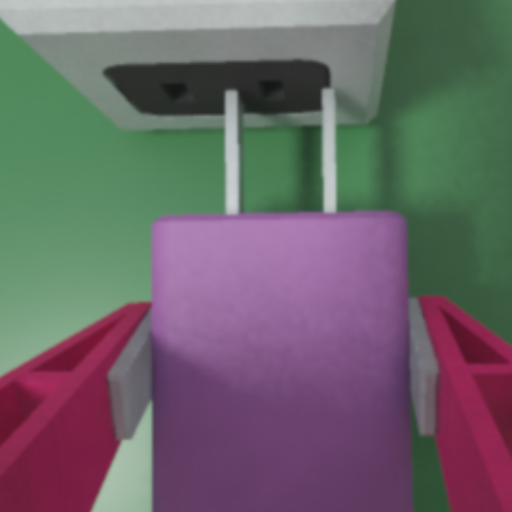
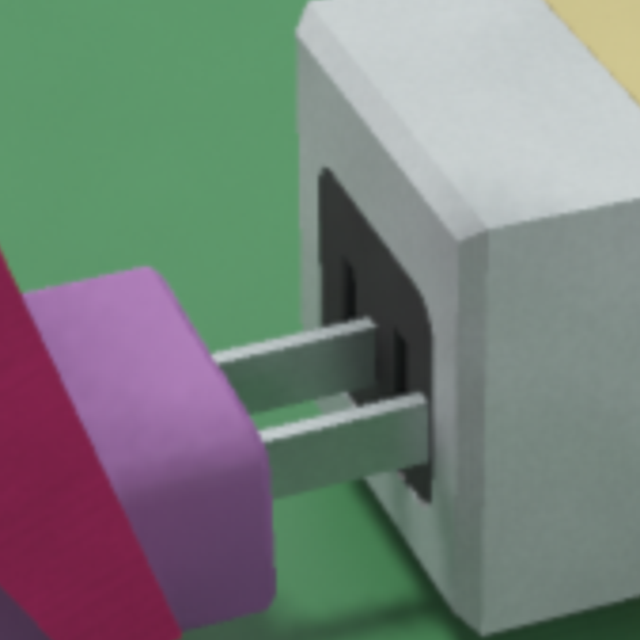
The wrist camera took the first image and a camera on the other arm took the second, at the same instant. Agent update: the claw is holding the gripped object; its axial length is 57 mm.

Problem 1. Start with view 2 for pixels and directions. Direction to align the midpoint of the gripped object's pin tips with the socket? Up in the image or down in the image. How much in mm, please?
5.1 mm up
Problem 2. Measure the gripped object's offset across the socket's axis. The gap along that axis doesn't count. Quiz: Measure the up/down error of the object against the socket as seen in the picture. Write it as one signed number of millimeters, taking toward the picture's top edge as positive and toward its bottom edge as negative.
-5.1 mm
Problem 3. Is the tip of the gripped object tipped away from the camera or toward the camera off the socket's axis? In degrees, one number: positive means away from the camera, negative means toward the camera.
-1.0
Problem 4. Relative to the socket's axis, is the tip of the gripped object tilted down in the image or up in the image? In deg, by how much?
0.8 deg up
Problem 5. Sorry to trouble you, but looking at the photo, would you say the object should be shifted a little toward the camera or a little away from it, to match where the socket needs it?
away
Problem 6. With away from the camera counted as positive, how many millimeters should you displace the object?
5.5 mm
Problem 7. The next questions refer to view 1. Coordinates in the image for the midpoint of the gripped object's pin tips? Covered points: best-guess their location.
[281, 94]
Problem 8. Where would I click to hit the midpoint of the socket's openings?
[226, 92]
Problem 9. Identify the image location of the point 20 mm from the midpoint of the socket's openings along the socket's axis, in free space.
[227, 240]
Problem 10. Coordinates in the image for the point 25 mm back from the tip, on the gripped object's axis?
[283, 279]
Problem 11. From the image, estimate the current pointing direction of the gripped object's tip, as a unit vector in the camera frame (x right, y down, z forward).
[-0.01, -1.00, 0.07]
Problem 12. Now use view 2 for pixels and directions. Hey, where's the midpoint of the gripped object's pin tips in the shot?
[401, 388]
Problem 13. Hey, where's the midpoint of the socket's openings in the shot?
[374, 335]
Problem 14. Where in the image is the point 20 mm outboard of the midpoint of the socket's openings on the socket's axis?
[160, 381]
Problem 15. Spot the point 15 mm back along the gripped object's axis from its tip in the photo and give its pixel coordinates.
[240, 426]
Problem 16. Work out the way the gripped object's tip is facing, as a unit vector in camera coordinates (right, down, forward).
[0.91, -0.22, 0.36]
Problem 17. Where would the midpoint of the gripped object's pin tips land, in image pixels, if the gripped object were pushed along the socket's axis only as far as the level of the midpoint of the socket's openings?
[404, 387]
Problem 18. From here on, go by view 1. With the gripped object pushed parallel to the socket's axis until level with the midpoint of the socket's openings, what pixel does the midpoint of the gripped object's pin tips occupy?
[281, 92]
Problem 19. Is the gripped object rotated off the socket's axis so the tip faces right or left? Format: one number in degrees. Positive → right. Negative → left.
0.2
